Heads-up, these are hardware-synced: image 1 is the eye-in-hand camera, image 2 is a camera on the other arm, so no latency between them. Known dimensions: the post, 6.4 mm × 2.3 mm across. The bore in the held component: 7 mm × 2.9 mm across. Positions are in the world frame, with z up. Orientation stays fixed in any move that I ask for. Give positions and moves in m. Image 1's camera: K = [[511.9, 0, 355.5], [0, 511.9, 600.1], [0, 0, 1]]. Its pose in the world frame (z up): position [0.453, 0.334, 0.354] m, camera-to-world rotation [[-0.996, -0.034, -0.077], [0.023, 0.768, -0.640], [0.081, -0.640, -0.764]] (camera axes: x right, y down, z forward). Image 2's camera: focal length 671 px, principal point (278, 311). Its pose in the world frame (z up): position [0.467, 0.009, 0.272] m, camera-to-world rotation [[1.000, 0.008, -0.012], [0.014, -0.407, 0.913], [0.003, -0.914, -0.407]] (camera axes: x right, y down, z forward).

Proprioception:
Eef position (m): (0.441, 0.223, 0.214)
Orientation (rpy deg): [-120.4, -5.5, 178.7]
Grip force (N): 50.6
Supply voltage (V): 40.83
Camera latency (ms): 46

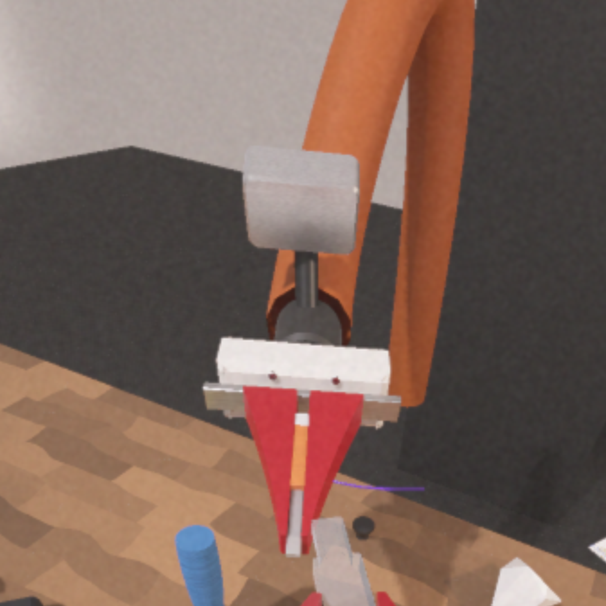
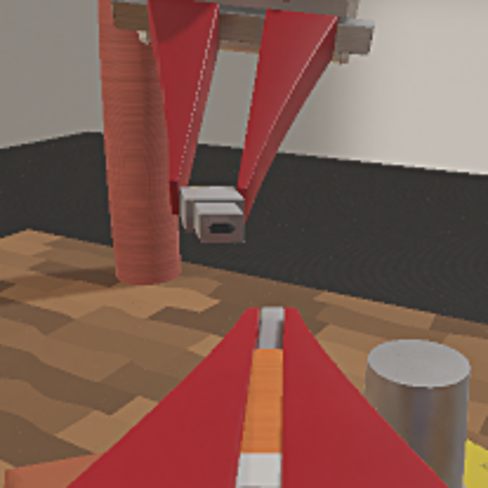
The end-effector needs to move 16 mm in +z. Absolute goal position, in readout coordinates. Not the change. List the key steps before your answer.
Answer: Now at (0.441, 0.223, 0.214)
Move by (0.000, 0.000, 0.016)
x: 0.441 + 0.000 = 0.441
y: 0.223 + 0.000 = 0.223
z: 0.214 + 0.016 = 0.230
Final answer: (0.441, 0.223, 0.230)
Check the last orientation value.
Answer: [-120.4, -5.5, 178.7]
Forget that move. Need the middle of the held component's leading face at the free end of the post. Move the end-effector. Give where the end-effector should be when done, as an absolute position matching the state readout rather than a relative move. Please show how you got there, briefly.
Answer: Now at (0.441, 0.223, 0.214)
Move by (0.014, -0.004, -0.022)
x: 0.441 + 0.014 = 0.455
y: 0.223 - 0.004 = 0.219
z: 0.214 - 0.022 = 0.192
Final answer: (0.455, 0.219, 0.192)
